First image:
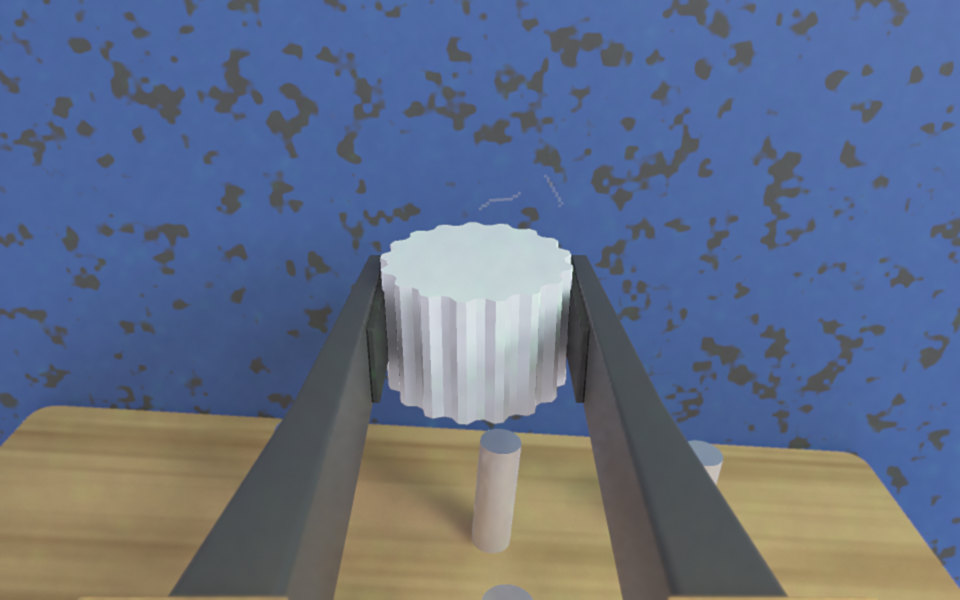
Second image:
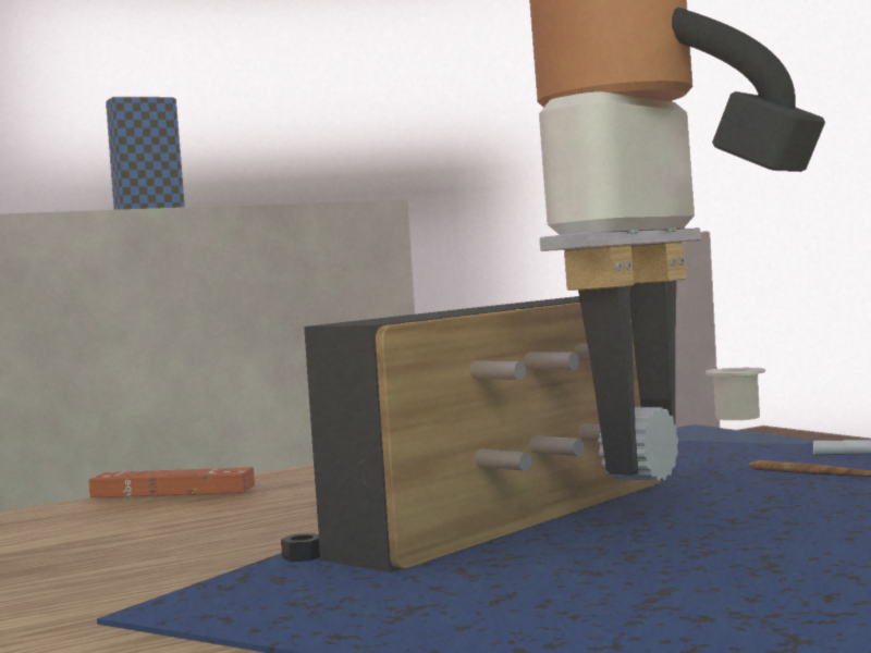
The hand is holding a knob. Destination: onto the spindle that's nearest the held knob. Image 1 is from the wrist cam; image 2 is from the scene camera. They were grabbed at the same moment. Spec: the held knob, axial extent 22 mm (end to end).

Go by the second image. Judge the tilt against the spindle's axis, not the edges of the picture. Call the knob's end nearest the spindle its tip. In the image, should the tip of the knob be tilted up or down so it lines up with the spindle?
up
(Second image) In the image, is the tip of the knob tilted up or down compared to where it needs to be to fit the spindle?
down
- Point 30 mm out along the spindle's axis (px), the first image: (515, 299)
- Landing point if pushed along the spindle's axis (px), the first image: (470, 445)
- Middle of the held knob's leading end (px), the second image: (616, 443)
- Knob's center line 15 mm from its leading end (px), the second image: (647, 443)
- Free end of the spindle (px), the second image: (578, 447)
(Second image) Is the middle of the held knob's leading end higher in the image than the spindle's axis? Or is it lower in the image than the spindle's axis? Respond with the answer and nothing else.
Higher
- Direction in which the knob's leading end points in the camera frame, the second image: [-0.79, 0.04, 0.62]
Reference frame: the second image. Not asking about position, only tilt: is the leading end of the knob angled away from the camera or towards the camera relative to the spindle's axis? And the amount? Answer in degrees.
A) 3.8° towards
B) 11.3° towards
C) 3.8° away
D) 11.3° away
A
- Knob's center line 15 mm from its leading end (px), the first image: (476, 295)
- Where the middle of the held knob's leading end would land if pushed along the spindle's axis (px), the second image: (586, 441)
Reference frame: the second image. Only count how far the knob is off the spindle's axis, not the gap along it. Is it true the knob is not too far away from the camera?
No
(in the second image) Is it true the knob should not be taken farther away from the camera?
Yes
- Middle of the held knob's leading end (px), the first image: (476, 370)
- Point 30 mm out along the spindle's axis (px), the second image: (635, 451)
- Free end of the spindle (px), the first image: (500, 441)
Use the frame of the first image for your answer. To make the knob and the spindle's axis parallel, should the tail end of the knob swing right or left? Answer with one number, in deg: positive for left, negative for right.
-4.0
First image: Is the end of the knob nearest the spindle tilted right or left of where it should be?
right
